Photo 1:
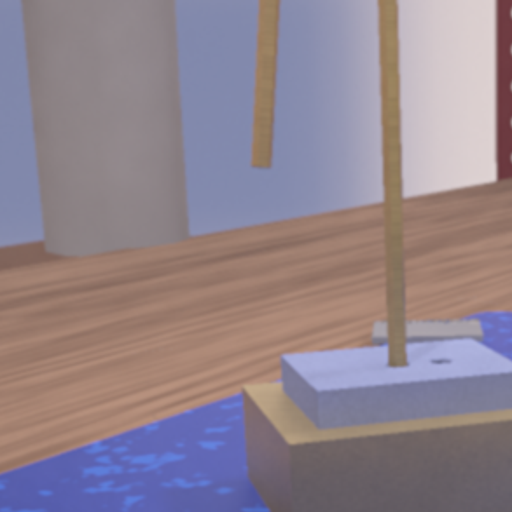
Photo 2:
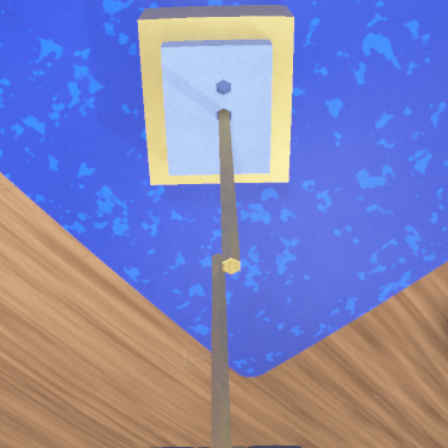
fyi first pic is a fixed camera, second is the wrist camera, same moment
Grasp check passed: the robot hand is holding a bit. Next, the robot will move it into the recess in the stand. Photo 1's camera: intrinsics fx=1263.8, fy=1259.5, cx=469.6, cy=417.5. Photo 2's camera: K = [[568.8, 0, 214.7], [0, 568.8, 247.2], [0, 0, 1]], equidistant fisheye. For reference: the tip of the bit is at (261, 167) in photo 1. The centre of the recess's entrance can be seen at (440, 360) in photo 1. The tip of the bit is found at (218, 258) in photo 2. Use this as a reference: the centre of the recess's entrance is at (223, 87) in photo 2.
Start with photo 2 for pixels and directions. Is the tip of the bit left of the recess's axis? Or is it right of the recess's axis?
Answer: Left
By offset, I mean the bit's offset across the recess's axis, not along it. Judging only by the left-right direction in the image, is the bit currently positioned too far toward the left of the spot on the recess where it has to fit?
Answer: Yes
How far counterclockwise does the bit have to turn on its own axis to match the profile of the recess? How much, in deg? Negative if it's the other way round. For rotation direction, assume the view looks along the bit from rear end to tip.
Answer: 0
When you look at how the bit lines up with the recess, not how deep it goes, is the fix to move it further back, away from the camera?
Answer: No
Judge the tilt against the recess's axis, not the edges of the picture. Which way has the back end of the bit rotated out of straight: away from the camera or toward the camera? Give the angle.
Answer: Toward the camera, 6°
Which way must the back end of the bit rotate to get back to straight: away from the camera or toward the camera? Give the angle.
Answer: Away from the camera, 6°
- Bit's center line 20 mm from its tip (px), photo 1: (267, 44)
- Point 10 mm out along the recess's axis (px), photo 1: (439, 306)
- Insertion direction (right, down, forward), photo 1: [0.01, 0.96, 0.27]
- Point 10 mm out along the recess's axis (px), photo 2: (224, 100)
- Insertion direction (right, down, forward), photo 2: [0.00, -0.56, 0.83]
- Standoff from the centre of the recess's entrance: 35.7 mm
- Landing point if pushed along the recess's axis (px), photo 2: (217, 187)
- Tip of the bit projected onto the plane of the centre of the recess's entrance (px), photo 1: (272, 373)
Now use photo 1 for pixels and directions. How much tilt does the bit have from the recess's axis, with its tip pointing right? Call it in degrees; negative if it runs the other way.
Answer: -6
